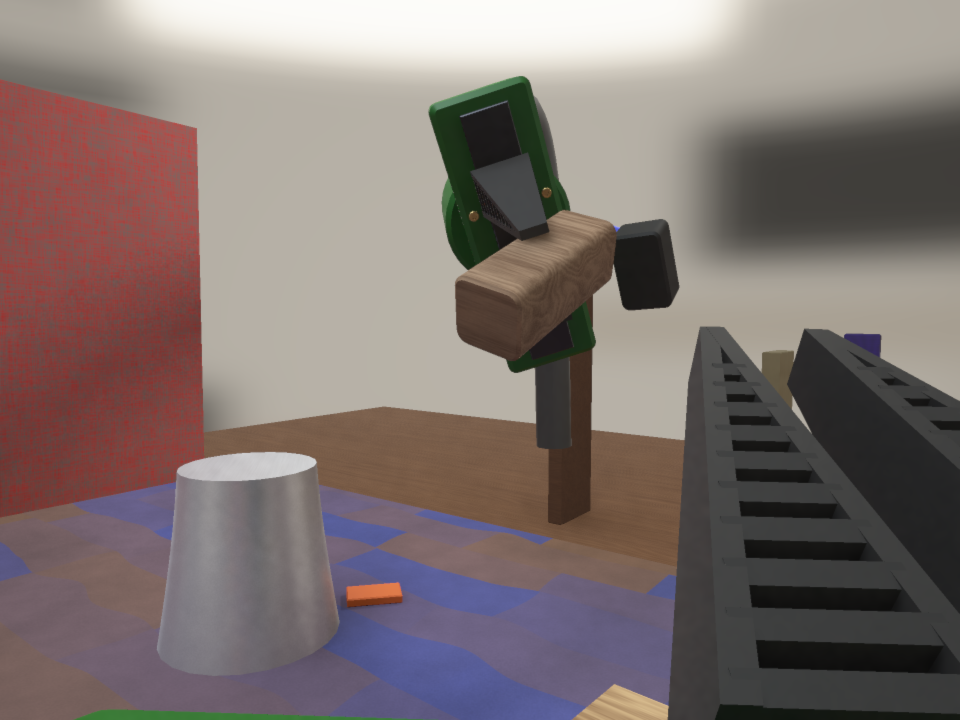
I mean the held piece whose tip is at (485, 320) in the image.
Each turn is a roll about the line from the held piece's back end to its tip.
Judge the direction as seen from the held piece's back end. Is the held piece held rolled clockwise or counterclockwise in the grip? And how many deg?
20° counterclockwise
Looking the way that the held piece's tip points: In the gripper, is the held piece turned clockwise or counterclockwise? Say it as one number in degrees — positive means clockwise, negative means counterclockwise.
-20
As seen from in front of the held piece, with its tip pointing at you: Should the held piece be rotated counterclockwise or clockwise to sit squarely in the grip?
counterclockwise
